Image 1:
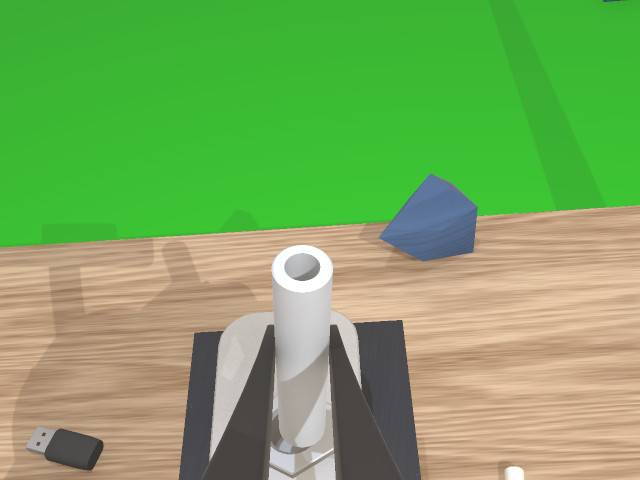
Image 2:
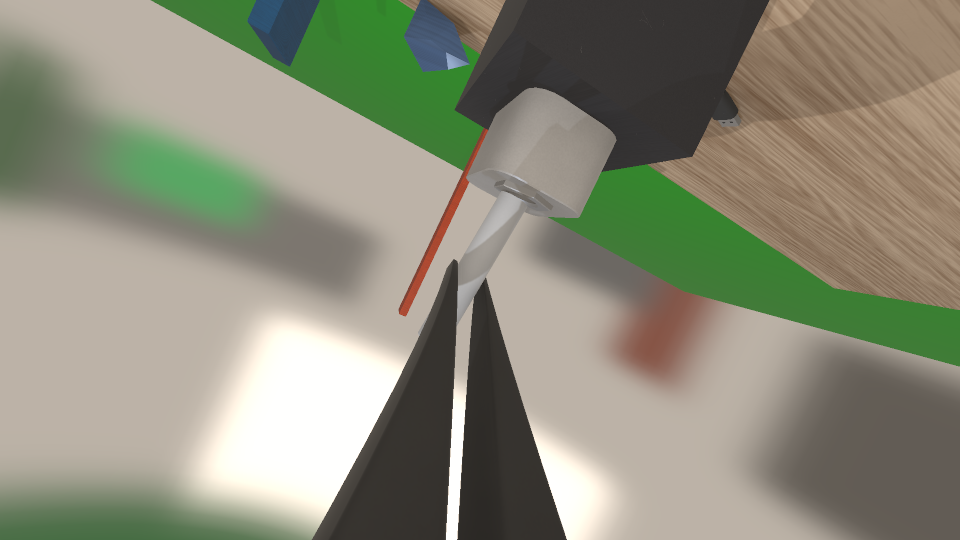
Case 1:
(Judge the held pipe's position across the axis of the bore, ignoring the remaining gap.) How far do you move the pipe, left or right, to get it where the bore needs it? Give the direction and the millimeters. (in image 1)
3.1 mm left

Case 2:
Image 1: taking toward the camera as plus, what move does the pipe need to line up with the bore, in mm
-0.8 mm

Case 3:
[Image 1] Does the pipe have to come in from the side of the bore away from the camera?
No

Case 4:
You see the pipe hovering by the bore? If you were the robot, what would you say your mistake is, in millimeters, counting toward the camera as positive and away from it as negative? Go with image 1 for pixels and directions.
+0.8 mm

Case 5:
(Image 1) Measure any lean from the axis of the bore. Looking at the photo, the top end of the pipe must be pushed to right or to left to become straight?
left

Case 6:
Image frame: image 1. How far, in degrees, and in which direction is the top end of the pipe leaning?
5° to the right

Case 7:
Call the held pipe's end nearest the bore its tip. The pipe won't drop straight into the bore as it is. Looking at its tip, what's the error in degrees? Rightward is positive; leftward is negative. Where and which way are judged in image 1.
-5°
